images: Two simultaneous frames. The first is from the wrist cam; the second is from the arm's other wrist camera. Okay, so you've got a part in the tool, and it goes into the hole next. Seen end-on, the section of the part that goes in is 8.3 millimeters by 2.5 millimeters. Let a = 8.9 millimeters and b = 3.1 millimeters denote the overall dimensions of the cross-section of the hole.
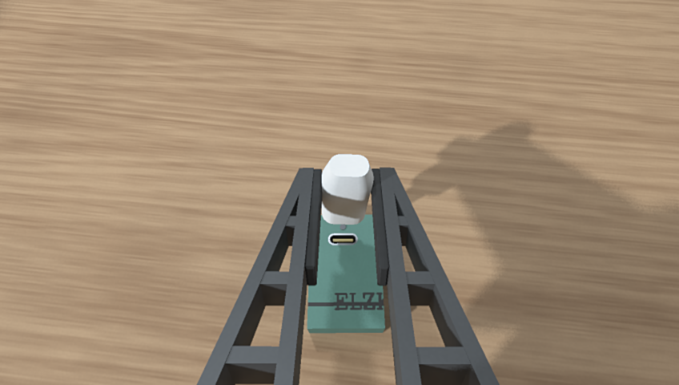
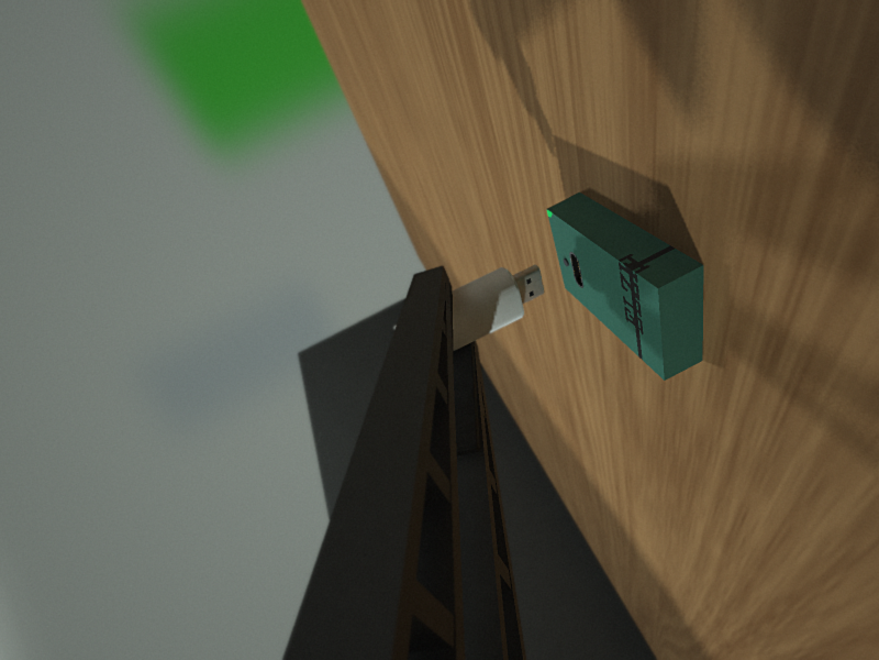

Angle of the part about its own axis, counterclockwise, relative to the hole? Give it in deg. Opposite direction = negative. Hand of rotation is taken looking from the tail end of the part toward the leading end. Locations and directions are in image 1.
0
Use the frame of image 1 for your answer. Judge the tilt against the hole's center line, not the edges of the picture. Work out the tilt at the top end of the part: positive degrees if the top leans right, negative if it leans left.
+3°
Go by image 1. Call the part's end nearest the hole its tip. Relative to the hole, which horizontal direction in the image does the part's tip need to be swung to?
Right
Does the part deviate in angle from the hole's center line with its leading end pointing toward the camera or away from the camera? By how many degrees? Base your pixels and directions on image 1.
Away, 2 degrees
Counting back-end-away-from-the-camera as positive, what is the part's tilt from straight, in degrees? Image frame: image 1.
-2 degrees
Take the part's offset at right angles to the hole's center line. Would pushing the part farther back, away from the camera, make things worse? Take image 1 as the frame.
Yes
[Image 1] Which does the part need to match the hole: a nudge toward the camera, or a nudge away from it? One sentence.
It needs a nudge toward the camera.
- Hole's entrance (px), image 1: [342, 239]
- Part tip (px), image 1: [342, 220]
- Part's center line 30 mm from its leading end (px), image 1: [347, 176]
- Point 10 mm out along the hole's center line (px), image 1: [342, 227]
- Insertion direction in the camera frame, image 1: [0.02, 0.47, 0.88]
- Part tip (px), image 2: [540, 279]
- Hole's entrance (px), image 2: [576, 270]
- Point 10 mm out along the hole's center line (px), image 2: [537, 290]
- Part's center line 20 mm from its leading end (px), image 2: [463, 316]
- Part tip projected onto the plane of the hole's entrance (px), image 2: [569, 264]
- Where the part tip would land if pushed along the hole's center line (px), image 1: [342, 230]
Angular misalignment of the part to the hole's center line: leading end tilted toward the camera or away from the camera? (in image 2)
Away
